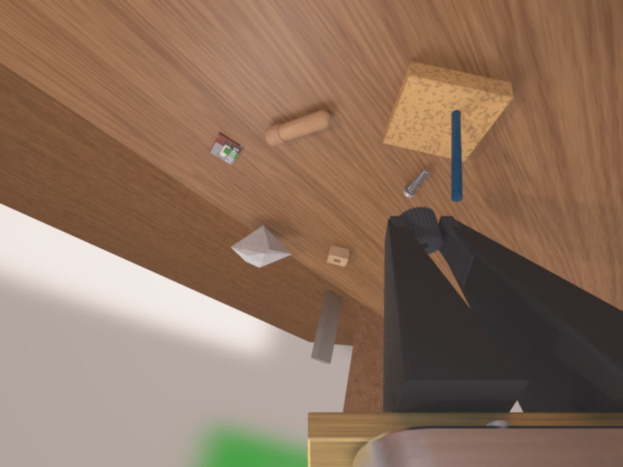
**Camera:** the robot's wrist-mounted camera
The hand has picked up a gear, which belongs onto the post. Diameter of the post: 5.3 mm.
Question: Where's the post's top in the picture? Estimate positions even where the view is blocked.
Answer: (456, 198)

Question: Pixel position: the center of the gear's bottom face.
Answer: (415, 218)

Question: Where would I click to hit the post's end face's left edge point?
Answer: (451, 198)

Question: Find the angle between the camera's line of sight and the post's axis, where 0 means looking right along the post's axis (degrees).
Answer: 52

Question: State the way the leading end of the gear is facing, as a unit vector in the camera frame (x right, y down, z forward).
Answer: [0.00, -0.81, 0.58]

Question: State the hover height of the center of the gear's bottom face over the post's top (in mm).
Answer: 6.2

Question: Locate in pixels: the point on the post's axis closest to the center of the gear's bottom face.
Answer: (457, 208)

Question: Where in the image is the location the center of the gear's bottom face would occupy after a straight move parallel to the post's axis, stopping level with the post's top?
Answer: (416, 208)

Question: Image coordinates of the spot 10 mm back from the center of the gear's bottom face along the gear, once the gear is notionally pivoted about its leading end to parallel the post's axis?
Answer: (414, 233)

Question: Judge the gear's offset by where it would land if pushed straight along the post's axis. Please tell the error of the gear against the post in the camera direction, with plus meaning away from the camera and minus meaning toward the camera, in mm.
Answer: +8.3 mm

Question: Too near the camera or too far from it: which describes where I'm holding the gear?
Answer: Too far from it.

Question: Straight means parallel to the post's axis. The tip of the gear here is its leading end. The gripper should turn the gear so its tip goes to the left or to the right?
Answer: So the tip goes to the right.

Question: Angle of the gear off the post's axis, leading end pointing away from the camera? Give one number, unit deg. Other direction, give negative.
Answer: 1

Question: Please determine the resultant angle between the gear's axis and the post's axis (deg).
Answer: 14
